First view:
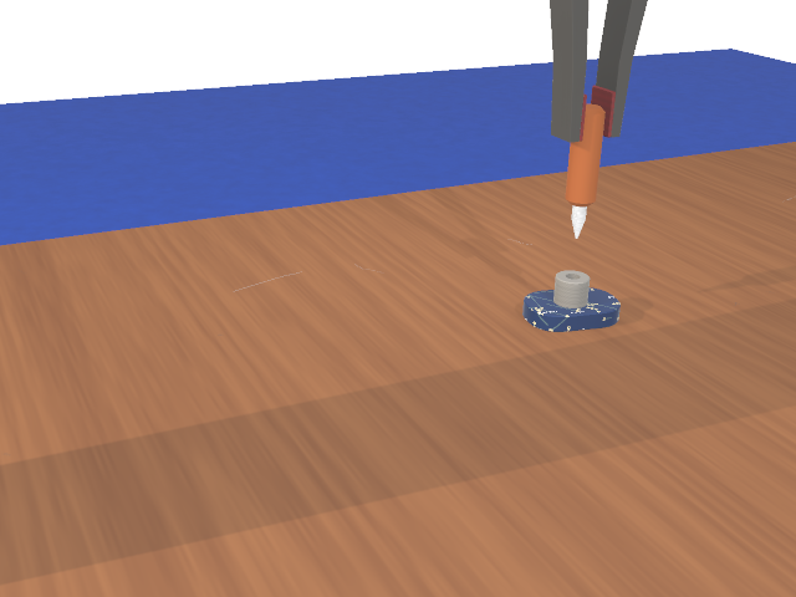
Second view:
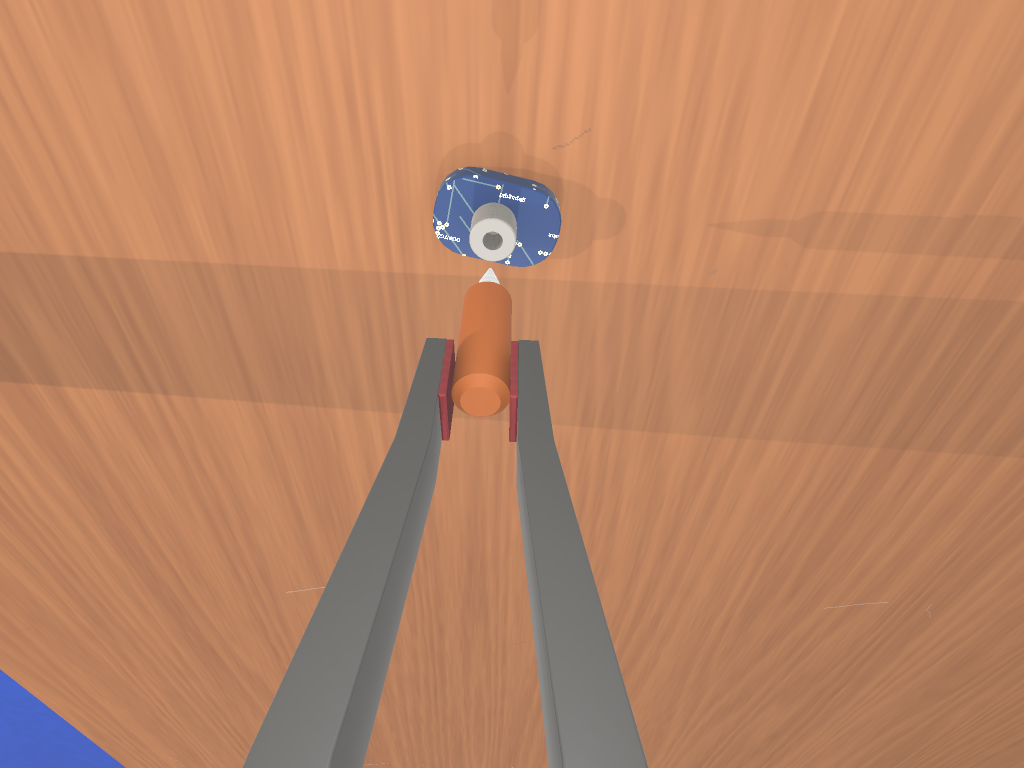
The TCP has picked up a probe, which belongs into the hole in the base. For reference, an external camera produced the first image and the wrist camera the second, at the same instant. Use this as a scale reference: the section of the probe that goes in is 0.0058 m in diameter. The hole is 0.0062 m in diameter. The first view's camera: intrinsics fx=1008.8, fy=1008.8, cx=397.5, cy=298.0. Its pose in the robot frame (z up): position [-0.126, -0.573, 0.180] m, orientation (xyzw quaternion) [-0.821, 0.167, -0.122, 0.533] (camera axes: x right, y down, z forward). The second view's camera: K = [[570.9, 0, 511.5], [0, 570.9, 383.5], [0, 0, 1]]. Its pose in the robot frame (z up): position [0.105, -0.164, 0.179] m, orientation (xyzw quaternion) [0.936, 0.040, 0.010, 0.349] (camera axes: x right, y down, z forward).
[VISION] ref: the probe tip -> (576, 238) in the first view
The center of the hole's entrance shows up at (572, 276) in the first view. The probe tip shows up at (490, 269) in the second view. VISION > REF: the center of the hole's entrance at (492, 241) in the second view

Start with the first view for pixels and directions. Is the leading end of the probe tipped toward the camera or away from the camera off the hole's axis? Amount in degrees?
0.1° away
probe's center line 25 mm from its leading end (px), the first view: (582, 180)
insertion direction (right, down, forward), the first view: [-0.02, 0.92, 0.40]
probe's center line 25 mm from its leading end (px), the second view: (486, 319)
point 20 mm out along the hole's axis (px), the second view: (490, 274)
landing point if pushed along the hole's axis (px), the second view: (492, 240)
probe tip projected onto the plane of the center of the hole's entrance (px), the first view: (572, 276)
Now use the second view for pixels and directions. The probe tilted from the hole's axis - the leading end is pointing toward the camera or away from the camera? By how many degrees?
0.1° toward
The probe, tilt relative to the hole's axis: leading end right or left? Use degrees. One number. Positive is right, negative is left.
0.0
